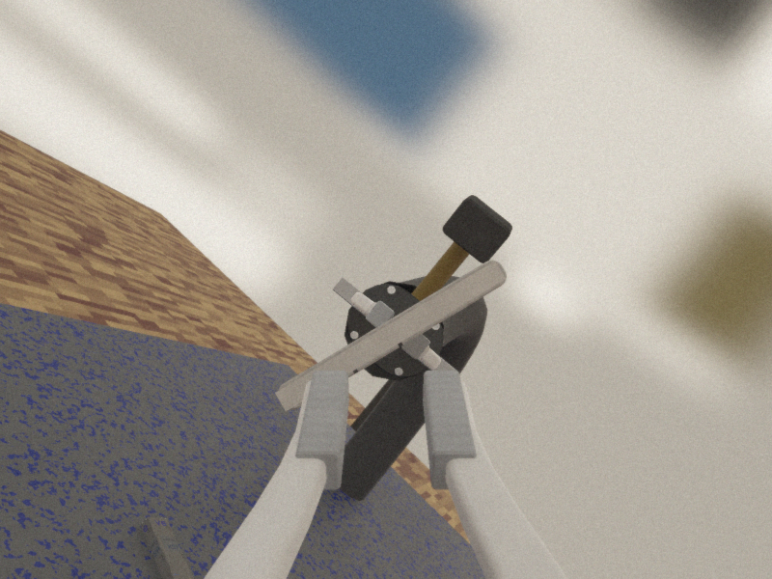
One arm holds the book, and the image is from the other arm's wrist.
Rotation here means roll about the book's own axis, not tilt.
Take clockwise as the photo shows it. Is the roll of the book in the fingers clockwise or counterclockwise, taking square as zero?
Clockwise
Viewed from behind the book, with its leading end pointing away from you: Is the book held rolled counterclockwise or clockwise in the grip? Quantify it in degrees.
19.8 degrees counterclockwise
